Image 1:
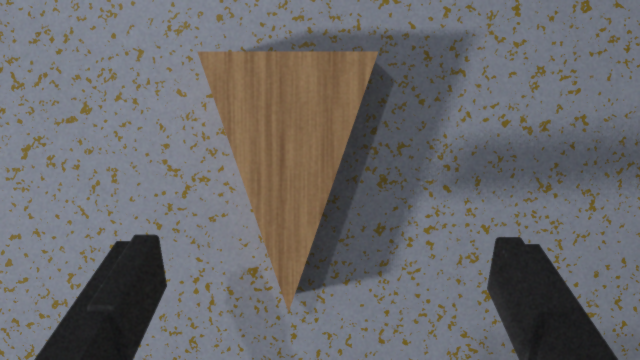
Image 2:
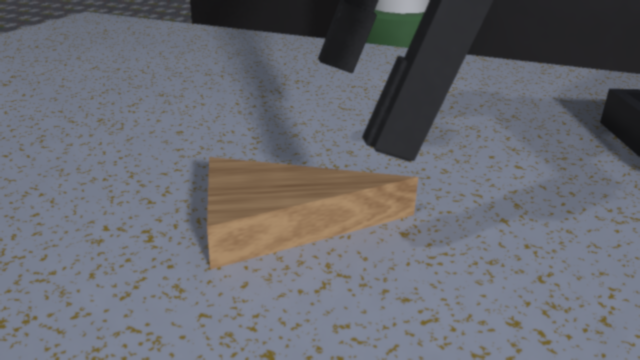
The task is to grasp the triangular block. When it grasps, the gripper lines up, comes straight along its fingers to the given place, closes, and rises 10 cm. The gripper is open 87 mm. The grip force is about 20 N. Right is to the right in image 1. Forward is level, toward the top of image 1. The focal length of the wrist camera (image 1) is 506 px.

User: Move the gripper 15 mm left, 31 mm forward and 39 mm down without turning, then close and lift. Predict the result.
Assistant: It's held firmly, and lifts cleanly.

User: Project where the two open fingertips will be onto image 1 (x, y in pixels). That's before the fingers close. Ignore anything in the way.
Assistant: [154, 141] and [411, 142]

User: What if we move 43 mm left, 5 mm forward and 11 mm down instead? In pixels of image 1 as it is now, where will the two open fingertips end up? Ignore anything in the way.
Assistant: [27, 232] and [327, 234]
